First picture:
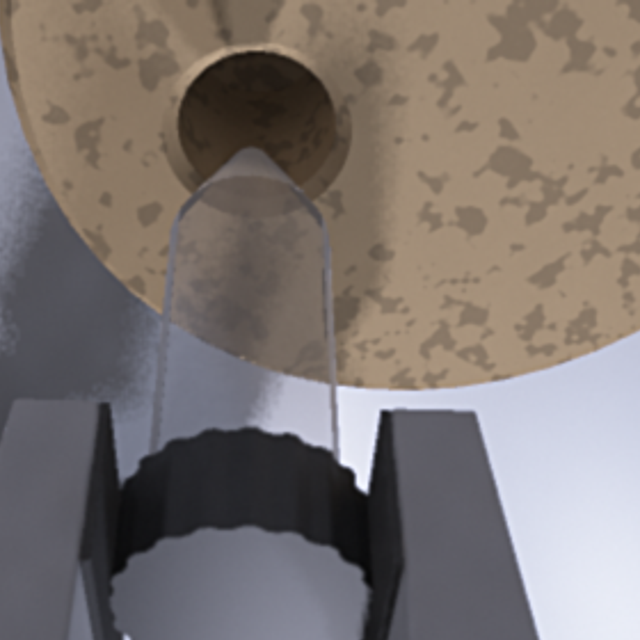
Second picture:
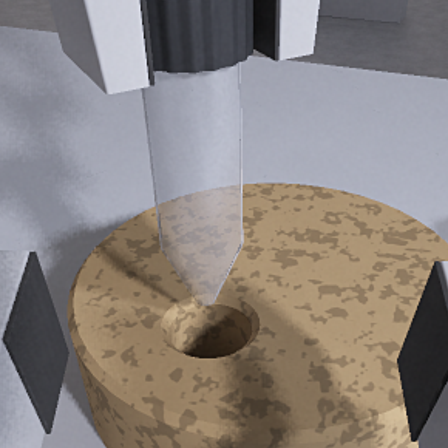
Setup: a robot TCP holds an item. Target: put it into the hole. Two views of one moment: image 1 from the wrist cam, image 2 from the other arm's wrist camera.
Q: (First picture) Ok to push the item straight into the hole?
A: Yes. It's lined up and straight, so guide it straight in.
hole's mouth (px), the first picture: (256,136)
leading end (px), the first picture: (251,164)
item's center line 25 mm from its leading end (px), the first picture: (247,312)
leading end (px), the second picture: (205,300)
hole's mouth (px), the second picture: (210,324)
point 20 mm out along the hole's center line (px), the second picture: (205,247)
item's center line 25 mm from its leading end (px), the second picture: (198,194)
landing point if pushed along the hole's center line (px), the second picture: (207,323)
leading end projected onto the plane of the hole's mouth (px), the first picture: (252,131)
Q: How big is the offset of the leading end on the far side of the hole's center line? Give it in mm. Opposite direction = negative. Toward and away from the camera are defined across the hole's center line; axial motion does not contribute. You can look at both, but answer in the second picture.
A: 0.3
